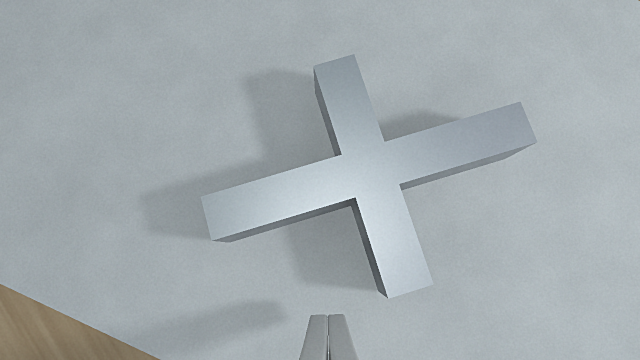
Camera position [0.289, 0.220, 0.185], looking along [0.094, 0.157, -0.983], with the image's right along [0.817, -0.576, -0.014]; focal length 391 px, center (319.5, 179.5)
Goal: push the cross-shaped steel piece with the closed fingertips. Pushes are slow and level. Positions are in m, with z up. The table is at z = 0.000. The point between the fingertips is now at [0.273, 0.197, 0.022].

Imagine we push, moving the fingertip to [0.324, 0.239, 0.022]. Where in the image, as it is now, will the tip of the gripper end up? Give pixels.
[366, 167]

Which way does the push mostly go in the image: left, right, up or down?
up

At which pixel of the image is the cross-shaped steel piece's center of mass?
[366, 176]

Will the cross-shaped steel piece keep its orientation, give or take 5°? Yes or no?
Yes

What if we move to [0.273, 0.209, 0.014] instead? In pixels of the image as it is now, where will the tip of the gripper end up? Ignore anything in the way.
[310, 296]

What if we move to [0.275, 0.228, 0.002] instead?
[290, 256]

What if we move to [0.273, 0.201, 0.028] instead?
[321, 318]

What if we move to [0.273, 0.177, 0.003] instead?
[352, 355]

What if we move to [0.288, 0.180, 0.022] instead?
[381, 338]
